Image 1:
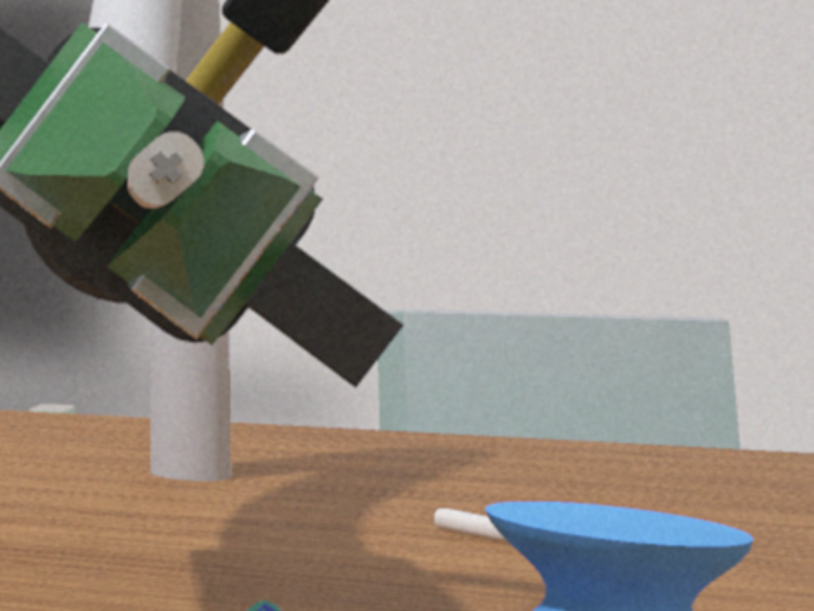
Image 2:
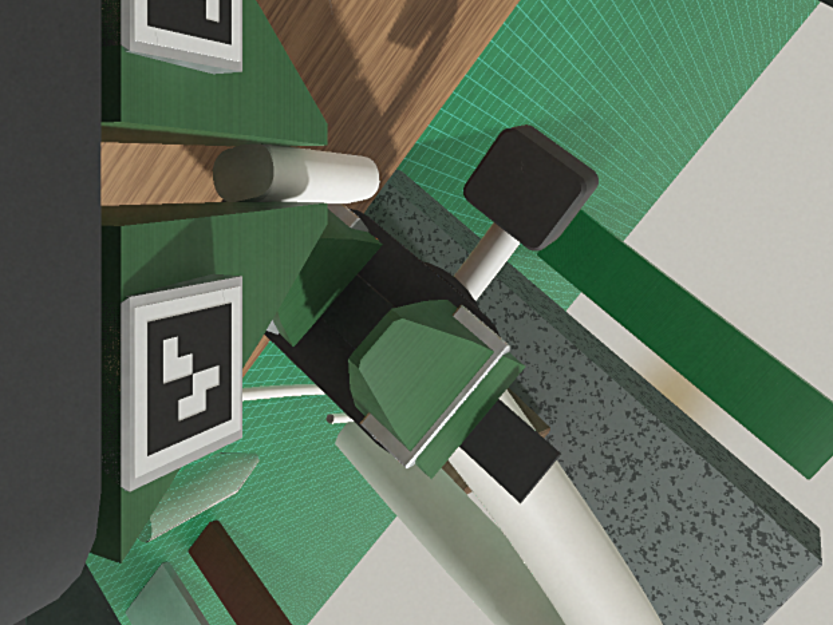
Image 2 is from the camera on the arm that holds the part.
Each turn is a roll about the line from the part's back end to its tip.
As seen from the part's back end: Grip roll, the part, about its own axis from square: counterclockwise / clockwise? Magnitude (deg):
11.9° counterclockwise

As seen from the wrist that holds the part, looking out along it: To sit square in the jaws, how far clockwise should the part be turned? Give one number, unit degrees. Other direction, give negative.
11.9

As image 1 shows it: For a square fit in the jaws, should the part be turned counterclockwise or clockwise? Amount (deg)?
11.9° counterclockwise

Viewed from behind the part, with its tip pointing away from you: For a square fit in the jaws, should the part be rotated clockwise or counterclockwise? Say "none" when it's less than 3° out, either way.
Clockwise
